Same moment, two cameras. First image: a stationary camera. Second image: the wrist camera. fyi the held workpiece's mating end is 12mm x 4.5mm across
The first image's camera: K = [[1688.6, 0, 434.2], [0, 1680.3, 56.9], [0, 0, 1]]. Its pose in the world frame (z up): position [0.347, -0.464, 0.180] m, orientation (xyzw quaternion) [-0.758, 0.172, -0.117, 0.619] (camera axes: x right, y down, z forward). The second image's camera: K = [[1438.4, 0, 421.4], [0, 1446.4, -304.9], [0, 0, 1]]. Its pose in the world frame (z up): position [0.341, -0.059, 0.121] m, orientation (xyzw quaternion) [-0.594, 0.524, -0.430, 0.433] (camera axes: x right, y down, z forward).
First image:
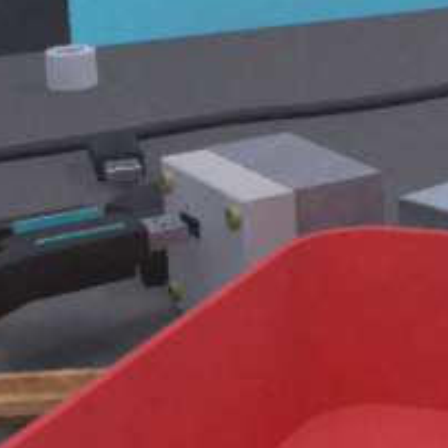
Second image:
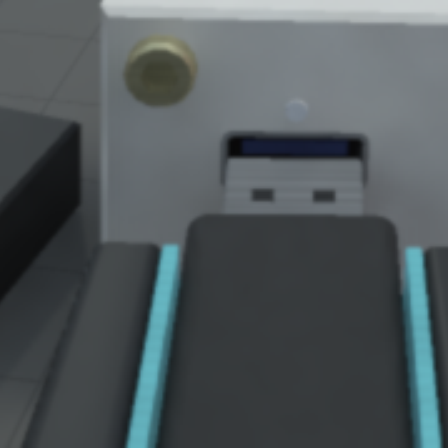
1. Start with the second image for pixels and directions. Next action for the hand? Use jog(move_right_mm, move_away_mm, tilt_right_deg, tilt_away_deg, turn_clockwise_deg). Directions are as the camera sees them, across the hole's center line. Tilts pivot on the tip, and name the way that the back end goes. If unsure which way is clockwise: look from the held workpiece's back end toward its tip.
jog(0.0, 0.0, 0, 0, 0)
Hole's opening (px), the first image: (190, 225)
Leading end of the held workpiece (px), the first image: (179, 227)
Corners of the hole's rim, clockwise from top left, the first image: (179, 210), (199, 221), (200, 239), (181, 228)
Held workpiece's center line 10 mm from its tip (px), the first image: (144, 234)
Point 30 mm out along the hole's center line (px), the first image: (82, 247)
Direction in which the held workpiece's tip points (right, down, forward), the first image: [0.84, -0.14, 0.52]
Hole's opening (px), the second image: (294, 161)
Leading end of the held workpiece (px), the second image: (293, 179)
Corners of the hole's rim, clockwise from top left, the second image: (226, 135), (363, 138), (361, 186), (225, 184)
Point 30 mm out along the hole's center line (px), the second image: (285, 399)
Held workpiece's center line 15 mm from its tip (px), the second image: (290, 290)
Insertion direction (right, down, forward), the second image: [-0.06, -0.26, 0.96]
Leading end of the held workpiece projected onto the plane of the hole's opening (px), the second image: (294, 160)
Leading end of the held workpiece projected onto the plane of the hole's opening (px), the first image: (190, 224)
